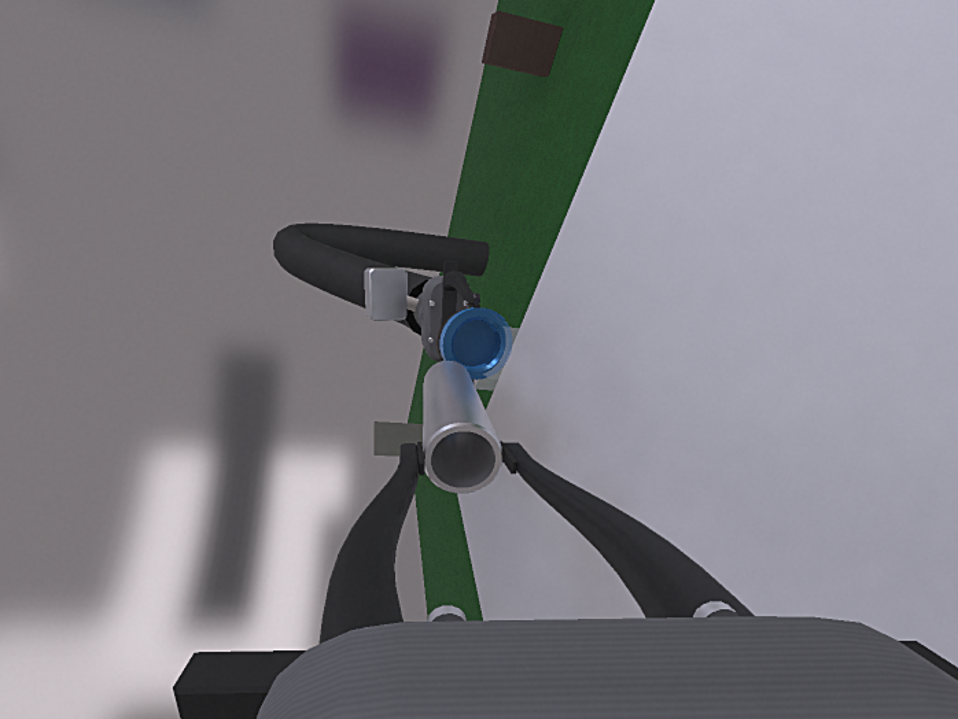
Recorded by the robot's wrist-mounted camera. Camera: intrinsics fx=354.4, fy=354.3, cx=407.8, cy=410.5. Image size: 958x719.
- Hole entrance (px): [478, 344]
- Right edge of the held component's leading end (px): [470, 384]
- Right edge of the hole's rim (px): [501, 344]
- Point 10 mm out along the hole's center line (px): [482, 346]
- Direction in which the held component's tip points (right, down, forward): [0.04, -0.35, 0.93]

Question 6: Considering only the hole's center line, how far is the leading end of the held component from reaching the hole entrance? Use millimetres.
Unclear at this size: probably 0 to 11 mm. A closer look would settle it.
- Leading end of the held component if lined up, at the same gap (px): [479, 345]
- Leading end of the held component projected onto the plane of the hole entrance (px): [446, 382]

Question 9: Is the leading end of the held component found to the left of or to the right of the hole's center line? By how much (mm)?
20.0 mm left

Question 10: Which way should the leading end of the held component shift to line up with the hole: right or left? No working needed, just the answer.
Right

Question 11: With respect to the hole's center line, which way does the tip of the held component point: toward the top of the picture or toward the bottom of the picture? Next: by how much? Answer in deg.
5° up

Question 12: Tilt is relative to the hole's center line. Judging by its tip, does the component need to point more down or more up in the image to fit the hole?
down

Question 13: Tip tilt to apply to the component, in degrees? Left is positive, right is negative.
+7°

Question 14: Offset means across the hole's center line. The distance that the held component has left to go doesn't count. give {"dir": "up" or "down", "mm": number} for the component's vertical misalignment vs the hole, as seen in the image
{"dir": "down", "mm": 24.7}

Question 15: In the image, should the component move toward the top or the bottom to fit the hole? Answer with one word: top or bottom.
top
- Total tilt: 9°
